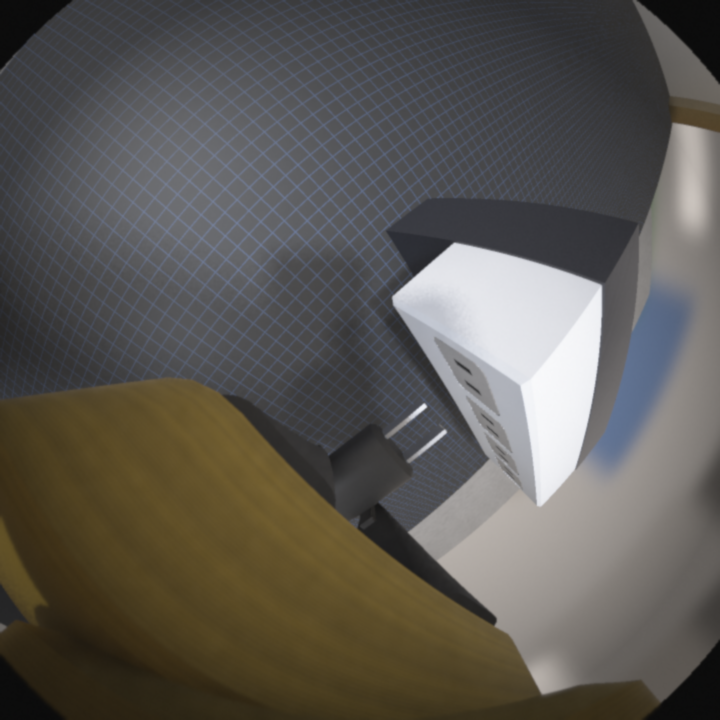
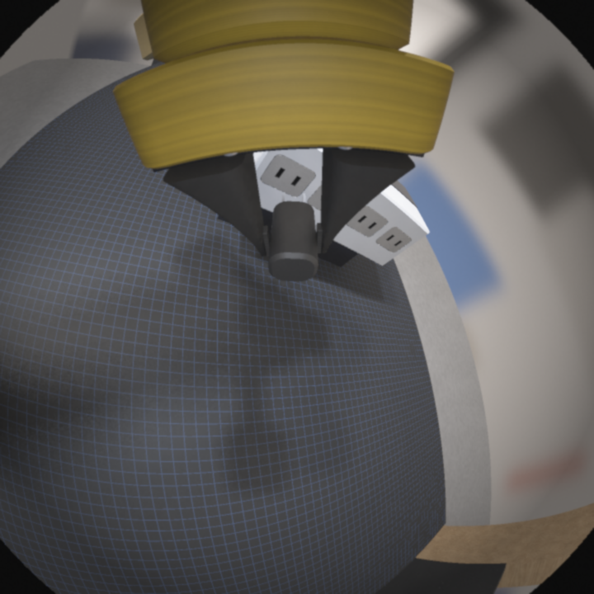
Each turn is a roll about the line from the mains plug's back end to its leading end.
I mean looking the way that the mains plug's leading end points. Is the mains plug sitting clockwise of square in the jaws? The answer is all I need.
Yes
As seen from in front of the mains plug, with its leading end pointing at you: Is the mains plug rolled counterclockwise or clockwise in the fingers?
Counterclockwise
